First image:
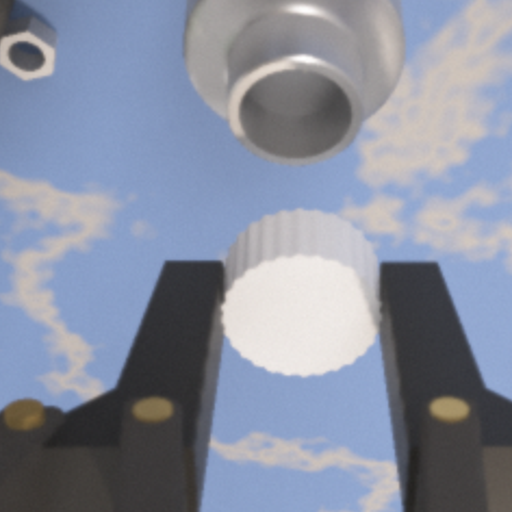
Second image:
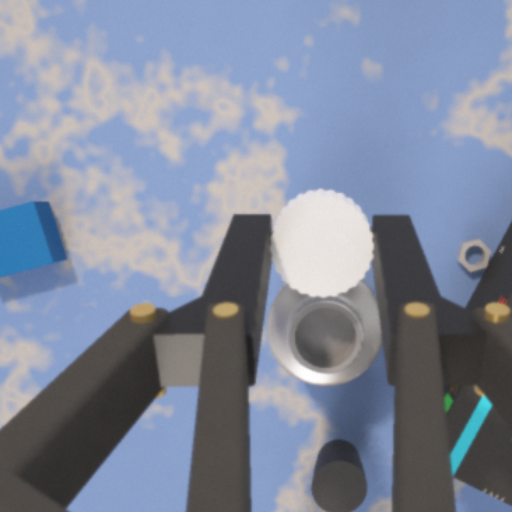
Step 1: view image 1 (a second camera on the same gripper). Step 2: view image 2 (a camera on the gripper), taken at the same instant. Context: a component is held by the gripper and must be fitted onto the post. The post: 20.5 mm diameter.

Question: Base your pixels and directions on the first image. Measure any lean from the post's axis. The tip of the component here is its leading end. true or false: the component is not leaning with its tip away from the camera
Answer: false
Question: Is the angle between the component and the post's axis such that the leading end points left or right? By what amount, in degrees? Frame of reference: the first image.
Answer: Right, 0.5°
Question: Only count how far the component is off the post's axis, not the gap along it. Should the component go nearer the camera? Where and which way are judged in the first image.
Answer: Yes
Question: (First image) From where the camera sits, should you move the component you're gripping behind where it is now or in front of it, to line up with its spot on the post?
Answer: In front
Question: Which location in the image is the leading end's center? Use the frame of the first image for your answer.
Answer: (301, 271)
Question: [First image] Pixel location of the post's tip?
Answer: (295, 115)
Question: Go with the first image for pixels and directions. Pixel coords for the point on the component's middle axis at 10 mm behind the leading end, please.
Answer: (301, 311)
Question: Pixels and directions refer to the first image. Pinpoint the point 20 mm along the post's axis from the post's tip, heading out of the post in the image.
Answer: (296, 211)
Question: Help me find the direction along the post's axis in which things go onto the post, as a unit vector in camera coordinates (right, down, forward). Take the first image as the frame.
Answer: [-0.03, -0.80, 0.60]
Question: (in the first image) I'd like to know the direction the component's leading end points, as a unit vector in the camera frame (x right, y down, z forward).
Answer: [-0.03, -0.70, 0.71]
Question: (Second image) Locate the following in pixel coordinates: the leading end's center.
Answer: (322, 237)
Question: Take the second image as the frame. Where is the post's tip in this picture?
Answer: (325, 338)
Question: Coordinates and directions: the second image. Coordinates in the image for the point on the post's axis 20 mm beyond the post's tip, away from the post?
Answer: (325, 354)
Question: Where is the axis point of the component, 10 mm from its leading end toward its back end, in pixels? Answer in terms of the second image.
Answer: (322, 246)
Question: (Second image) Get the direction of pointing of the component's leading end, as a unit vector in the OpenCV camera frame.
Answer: [-0.04, -0.27, 0.96]
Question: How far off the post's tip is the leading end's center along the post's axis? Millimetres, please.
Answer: 6.0 mm
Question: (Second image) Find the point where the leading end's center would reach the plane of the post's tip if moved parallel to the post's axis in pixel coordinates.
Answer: (322, 236)
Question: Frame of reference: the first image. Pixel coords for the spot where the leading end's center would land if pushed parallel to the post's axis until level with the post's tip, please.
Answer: (301, 245)
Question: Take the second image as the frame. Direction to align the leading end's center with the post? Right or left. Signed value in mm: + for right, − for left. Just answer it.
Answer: 0.8
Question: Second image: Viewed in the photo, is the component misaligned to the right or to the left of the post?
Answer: Left
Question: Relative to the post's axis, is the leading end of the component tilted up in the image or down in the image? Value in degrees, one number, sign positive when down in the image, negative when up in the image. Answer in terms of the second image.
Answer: -8.7
